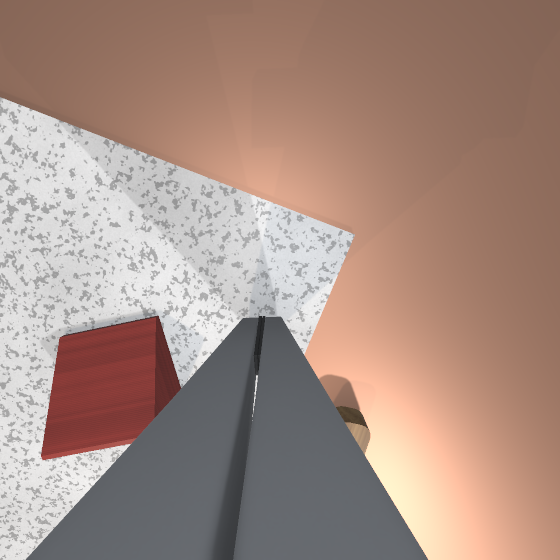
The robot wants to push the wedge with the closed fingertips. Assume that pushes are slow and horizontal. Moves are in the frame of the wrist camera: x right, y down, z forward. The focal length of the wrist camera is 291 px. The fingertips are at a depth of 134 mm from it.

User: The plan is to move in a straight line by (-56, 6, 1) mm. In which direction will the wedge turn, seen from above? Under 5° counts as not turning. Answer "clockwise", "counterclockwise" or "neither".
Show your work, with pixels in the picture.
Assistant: The push goes from (262, 324) to (141, 336).
In the picture, it goes mostly left.
The center of mass is at (115, 387). Projected to the push's height, it's at (123, 379).
The push's line passes above the center of mass.
Pushing left, above the center of mass, turns it counterclockwise.
Answer: counterclockwise
